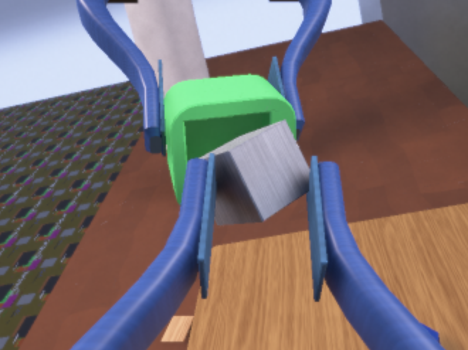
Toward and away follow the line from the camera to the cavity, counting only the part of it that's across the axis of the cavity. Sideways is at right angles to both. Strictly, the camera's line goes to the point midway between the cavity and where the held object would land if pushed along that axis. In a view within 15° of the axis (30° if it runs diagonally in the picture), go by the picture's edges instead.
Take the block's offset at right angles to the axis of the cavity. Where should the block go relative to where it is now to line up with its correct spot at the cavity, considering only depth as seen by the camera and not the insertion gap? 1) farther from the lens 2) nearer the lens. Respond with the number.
2
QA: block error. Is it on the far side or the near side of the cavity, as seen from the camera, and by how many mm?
Far side, 1.4 mm
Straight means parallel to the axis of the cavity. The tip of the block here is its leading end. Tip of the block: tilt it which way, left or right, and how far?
27° to the right
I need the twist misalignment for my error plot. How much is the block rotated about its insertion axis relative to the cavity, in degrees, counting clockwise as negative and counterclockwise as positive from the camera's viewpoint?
16°
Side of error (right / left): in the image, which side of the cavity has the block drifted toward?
Left
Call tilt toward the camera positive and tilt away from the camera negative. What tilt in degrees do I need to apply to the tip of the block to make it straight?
+22°
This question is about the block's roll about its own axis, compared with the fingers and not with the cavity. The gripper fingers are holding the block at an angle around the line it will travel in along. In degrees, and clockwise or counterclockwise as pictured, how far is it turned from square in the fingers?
32 degrees, counterclockwise
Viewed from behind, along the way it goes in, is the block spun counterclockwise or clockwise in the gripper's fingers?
counterclockwise
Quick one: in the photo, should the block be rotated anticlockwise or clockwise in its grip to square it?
It should be rotated clockwise in its grip.
